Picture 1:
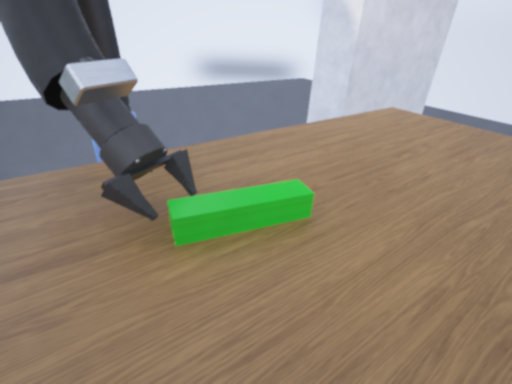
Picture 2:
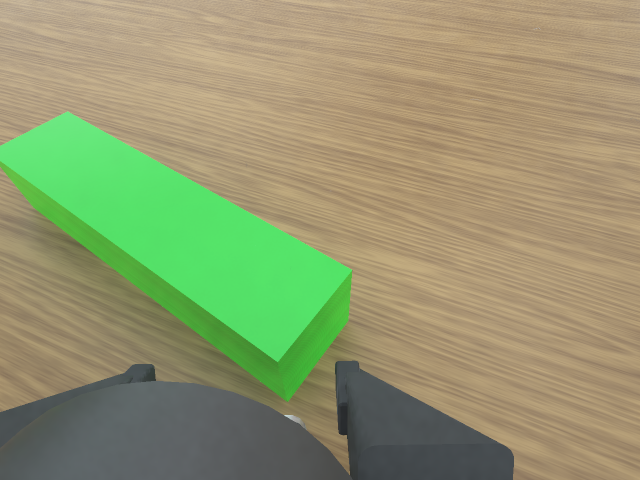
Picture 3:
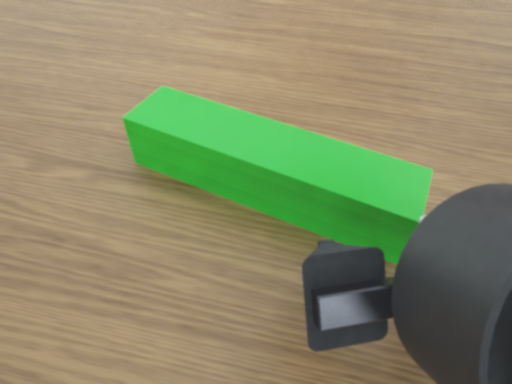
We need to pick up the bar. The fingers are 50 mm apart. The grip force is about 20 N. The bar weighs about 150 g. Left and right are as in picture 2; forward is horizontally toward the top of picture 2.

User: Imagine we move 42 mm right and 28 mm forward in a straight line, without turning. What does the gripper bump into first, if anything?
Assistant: The bar
